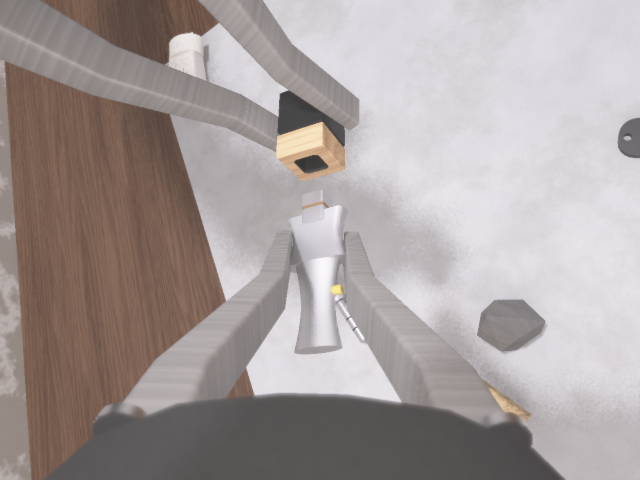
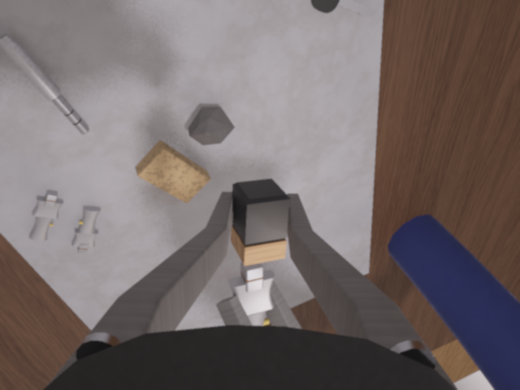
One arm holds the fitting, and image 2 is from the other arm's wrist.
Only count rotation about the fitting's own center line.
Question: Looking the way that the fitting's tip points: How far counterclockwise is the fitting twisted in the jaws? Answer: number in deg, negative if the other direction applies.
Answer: 28
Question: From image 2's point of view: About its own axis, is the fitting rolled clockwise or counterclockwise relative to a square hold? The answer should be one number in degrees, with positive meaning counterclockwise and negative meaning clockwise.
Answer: -28
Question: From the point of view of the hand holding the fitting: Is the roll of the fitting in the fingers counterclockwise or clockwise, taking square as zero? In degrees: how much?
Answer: 28° counterclockwise
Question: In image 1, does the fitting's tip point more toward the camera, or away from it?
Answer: away
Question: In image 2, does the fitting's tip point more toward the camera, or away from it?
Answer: toward
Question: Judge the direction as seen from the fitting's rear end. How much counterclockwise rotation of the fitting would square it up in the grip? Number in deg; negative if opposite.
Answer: -28
